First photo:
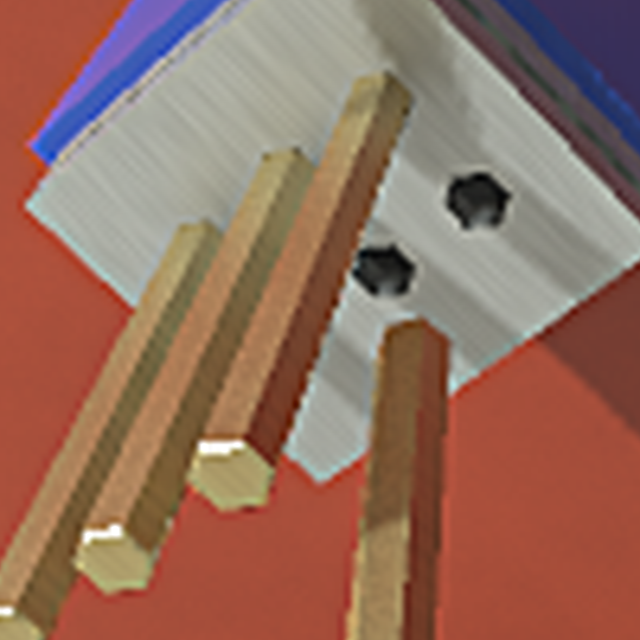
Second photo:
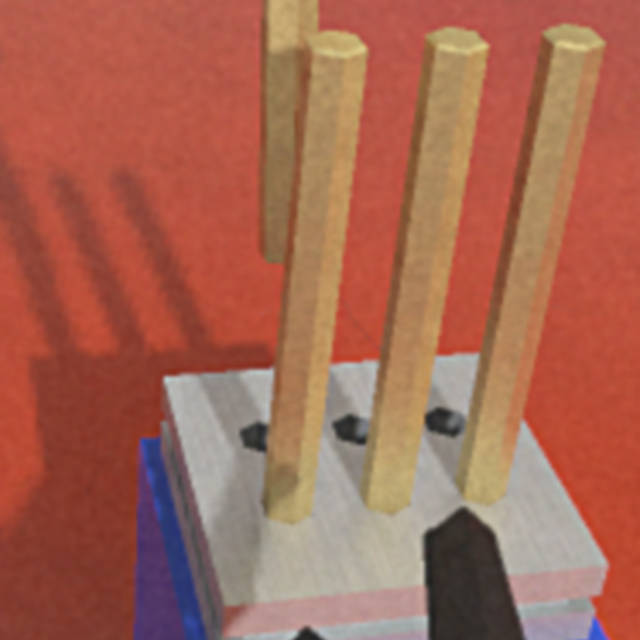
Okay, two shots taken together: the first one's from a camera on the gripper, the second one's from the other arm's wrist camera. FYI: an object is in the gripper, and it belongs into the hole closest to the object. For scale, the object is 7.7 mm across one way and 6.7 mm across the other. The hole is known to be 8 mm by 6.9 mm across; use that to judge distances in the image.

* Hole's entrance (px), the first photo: (476, 201)
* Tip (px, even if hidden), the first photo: (413, 344)
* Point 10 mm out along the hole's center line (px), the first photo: (465, 242)
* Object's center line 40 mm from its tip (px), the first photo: (391, 626)
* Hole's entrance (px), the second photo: (262, 437)
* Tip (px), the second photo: (284, 256)
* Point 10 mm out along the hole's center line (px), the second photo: (267, 386)
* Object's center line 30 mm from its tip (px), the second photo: (288, 48)
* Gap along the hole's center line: 35.3 mm
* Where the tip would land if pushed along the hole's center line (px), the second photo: (265, 449)
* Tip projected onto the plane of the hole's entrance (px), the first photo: (460, 183)
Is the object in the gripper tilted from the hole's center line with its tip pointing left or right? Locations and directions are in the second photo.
Right
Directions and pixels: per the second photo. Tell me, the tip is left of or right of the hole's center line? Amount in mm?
Right, 0.6 mm
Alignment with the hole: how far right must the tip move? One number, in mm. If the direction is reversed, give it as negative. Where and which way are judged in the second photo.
-0.6
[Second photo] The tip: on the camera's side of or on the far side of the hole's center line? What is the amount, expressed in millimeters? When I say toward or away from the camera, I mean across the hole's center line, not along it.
Camera's side, 2.7 mm
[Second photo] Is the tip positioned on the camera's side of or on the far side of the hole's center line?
Camera's side
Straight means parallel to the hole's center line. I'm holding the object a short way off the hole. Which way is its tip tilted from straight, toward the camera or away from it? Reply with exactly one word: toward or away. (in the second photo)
toward
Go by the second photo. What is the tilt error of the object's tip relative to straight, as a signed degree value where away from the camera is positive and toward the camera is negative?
-7°
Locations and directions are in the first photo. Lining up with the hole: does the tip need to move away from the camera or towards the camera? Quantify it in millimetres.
Away, 1.6 mm
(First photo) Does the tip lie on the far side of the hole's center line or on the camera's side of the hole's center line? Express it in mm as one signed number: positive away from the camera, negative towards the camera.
-1.6
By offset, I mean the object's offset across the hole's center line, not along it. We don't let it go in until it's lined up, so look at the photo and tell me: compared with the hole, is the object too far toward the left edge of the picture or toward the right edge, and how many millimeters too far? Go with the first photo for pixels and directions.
Toward the left edge, 2.3 mm
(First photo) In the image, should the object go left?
No
